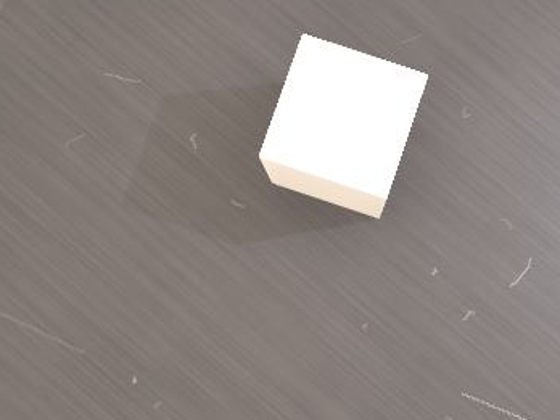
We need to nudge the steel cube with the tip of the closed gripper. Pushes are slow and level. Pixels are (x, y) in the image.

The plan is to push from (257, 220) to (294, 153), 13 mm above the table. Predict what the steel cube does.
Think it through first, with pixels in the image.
In the image, it goes mostly up.
The center of mass is at (343, 133). Projected to the push's height, it's at (343, 139).
The push's line passes left of the center of mass.
Pushing up, left of the center of mass, turns it clockwise.
Answer: It slides, and turns clockwise by about 20° (seen from above).
